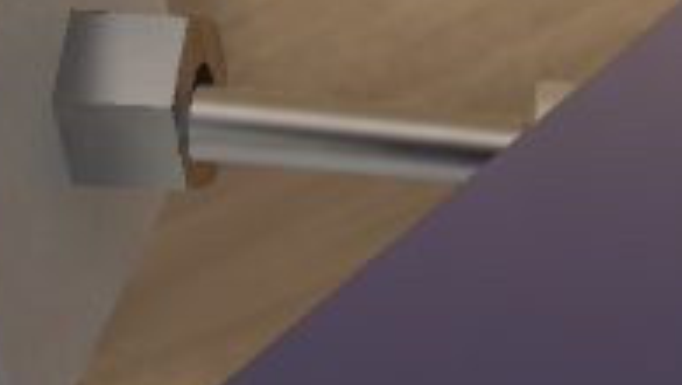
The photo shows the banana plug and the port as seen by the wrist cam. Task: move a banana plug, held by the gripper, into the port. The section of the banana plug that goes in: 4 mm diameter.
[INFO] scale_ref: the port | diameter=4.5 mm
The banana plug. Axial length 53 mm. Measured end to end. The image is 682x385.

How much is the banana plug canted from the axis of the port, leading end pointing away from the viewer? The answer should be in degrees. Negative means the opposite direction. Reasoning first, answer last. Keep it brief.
If it were straight, the banana plug would be seen about 73° from end-on
It's seen about 80° from end-on
Its rear end leans 80 - 73 = 7° away from the viewer, so its leading end points toward the viewer
Final answer: -7
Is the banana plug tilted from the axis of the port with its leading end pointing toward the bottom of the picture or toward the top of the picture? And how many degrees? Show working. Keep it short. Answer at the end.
Leading end at (184, 121)
10 mm back along its center line: (380, 141)
If it were straight, that would be at (378, 131)
The difference has a component of 9.4 px toward the bottom of the picture
At about 18.67 px/mm, that's 9.4 / 18.67 = 0.5 mm
Its rear end leans asin(0.5 / 10) = 3° that way, so its leading end points toward the top of the picture
Final answer: 3° up
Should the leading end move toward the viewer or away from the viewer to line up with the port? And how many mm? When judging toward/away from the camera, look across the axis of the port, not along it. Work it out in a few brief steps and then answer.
Leading end at (184, 121), port at (202, 102)
Gap along the axis ≈ 0.3 mm
Pushed straight in, it lands at (178, 121)
Its miss has a component of 24.1 px toward the viewer
Scale that way ≈ 5.67 px/mm
Offset = 24.1 / 5.67 = 4.3 mm
Final answer: 4.3 mm away
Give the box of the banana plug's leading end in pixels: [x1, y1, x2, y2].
[178, 95, 189, 147]
